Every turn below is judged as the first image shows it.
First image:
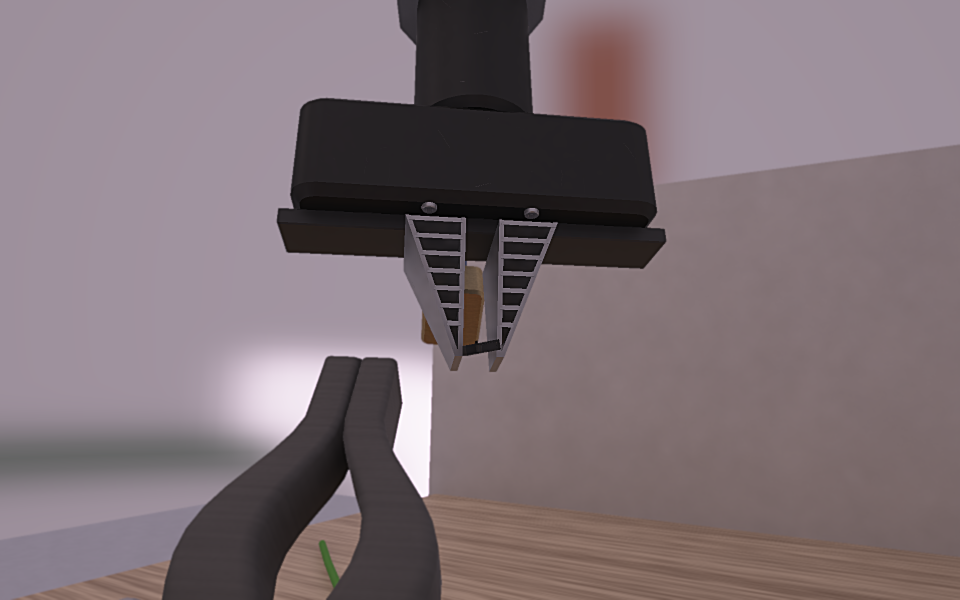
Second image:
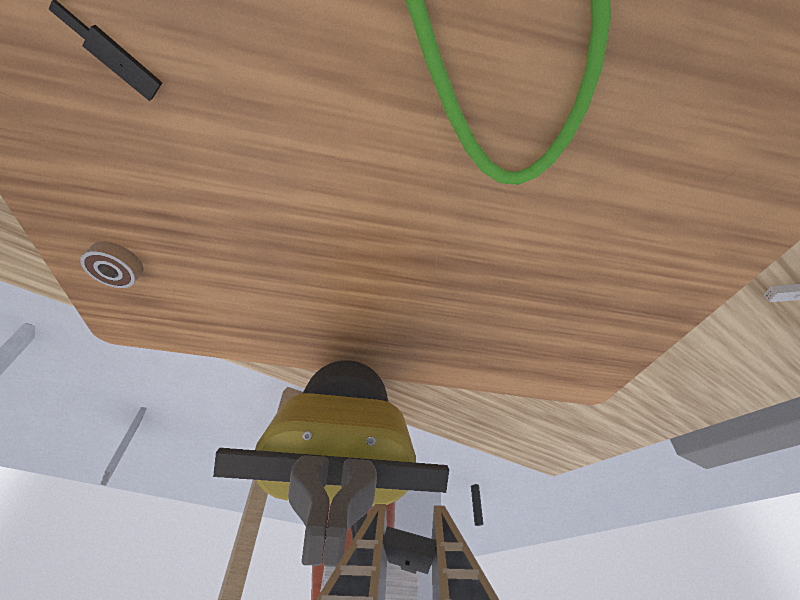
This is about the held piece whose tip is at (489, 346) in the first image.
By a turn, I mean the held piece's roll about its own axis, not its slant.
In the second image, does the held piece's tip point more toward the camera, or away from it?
away

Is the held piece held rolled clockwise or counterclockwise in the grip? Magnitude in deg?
12 degrees counterclockwise

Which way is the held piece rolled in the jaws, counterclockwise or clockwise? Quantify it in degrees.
12 degrees counterclockwise
